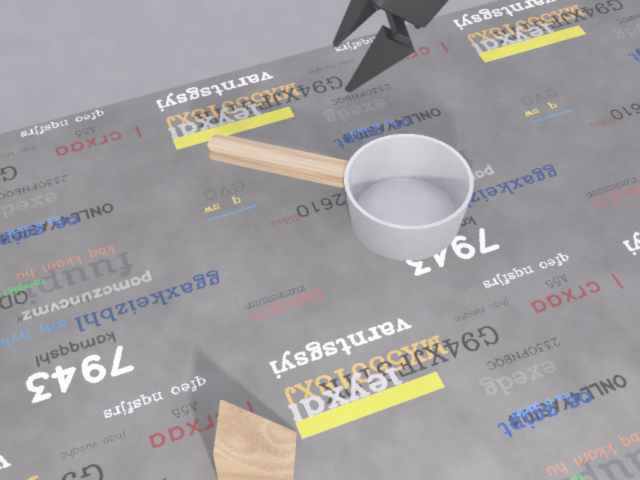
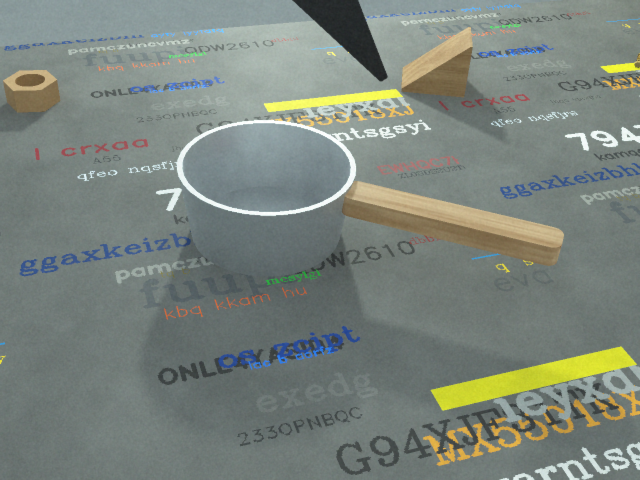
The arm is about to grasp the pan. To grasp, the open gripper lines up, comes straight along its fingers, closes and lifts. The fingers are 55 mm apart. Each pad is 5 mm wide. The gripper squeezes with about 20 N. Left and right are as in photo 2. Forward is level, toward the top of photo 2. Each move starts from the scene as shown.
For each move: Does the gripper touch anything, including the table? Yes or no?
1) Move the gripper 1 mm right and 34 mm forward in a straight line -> No
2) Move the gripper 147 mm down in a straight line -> Yes
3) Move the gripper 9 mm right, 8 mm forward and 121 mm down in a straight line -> Yes
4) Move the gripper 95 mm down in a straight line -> No
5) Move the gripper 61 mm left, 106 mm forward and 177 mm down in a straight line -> Yes
